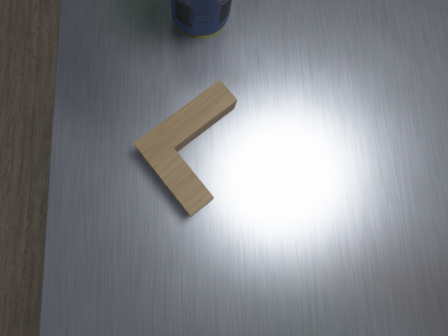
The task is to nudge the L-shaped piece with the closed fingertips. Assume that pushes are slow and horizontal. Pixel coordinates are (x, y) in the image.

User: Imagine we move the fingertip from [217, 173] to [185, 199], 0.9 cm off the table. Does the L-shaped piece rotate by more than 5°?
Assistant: Yes
